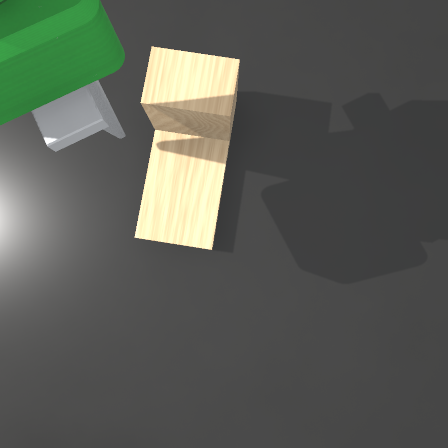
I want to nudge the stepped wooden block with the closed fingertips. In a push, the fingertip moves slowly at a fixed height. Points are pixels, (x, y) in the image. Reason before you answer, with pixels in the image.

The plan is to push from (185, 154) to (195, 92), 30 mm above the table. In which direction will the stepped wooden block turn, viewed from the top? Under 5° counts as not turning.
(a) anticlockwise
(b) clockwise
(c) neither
Center of mass: (190, 131)
The line of the push goes through the center of mass.
That leaves almost no lever to turn it.
Answer: c
